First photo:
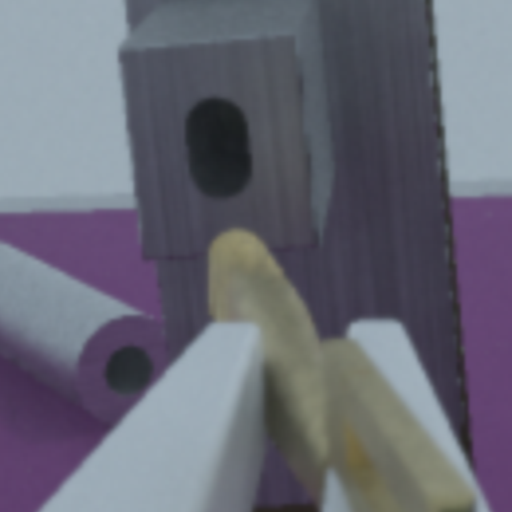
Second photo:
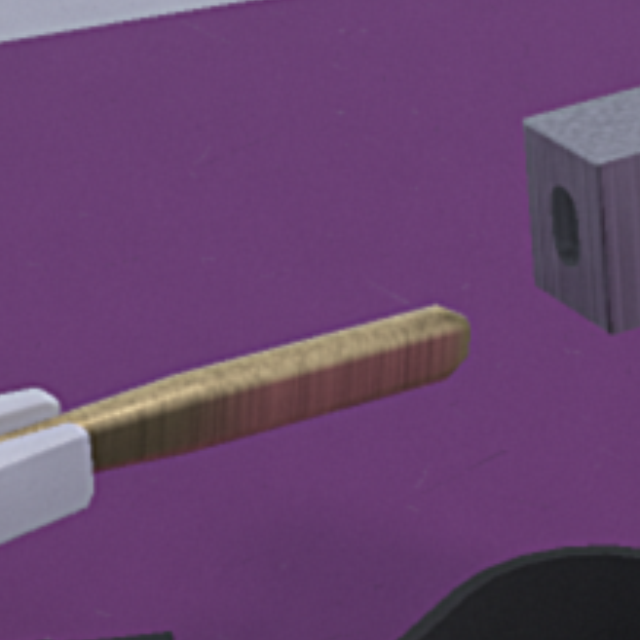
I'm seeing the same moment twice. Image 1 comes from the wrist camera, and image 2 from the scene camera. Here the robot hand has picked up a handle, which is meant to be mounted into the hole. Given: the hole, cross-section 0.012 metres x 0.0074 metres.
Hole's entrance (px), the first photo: (218, 148)
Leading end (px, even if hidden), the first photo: (235, 276)
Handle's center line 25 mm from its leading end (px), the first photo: (254, 312)
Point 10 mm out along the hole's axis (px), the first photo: (209, 166)
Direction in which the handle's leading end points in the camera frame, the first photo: [-0.19, -0.06, 0.98]
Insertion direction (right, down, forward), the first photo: [-0.03, -0.19, 0.98]
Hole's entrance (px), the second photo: (565, 226)
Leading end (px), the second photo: (461, 337)
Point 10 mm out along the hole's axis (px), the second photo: (502, 245)
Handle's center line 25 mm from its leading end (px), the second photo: (315, 377)
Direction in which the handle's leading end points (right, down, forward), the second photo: [0.76, -0.14, 0.63]
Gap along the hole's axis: 19 mm
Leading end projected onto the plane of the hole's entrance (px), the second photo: (579, 301)
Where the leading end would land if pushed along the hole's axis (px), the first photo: (250, 233)
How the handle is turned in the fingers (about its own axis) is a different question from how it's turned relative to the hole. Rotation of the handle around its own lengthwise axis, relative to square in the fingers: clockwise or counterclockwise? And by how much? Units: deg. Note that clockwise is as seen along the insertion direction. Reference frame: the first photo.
1° counterclockwise
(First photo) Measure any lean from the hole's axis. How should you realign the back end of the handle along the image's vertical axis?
Tilt it down
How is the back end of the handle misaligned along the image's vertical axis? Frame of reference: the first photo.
Tilted up
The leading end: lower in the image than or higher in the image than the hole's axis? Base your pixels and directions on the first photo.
Lower
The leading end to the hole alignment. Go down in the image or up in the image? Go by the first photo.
Up
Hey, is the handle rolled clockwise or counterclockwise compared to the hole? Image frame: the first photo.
Clockwise
